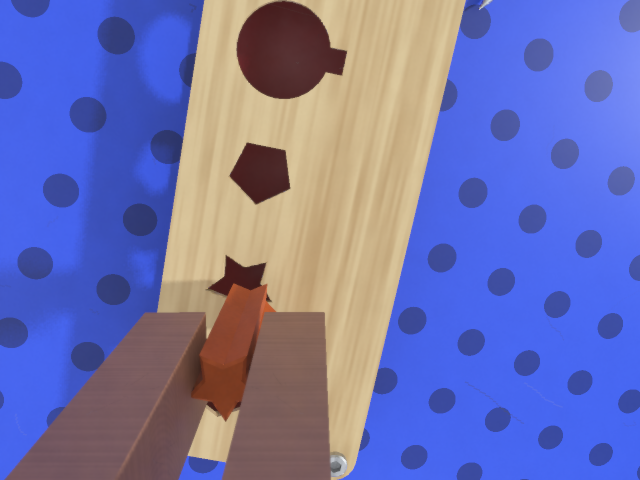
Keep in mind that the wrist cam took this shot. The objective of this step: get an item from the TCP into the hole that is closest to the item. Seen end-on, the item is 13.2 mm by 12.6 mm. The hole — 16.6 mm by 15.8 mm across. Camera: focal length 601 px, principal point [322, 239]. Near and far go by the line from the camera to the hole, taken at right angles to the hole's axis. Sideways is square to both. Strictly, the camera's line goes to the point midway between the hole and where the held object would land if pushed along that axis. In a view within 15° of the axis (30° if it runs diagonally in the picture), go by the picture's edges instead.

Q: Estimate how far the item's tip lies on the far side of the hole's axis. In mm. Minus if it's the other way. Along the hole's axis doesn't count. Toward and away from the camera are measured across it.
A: 2
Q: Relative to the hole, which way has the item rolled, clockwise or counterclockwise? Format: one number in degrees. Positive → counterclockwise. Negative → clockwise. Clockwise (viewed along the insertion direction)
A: 11
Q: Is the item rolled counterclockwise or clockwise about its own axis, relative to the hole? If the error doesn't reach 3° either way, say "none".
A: counterclockwise
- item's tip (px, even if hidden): [251, 304]
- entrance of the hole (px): [240, 285]
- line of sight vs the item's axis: 19°
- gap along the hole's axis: 3 mm
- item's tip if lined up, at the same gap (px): [239, 290]
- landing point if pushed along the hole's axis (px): [252, 300]
